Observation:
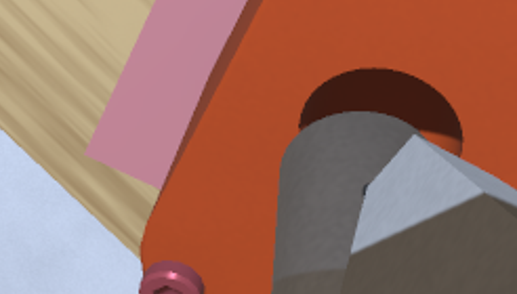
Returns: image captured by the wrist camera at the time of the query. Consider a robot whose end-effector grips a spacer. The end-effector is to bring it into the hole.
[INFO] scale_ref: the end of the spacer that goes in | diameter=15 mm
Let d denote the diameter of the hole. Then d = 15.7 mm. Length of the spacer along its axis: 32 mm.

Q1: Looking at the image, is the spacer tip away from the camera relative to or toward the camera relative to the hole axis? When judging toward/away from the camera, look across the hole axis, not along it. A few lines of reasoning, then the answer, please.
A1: Tip at [359, 174], hole at [380, 136]
Gap along the axis ≈ 2.9 mm
Pushed straight in, it lands at [363, 155]
Its miss has a component of 21.5 px away from the camera
Scale that way ≈ 8.35 px/mm
Offset = 21.5 / 8.35 = 2.6 mm
Answer: away
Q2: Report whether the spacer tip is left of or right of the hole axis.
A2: left
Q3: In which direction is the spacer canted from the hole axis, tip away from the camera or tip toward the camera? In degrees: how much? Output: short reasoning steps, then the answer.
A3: If it were straight, the spacer would be seen about 40° from end-on
It's seen about 42° from end-on
Its rear end leans 42 - 40 = 2° away from the camera, so its tip points toward the camera
Answer: toward, 2 deg
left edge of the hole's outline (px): [299, 120]
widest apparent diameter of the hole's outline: 165 px
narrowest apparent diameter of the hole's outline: 131 px
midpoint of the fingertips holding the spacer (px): [340, 274]
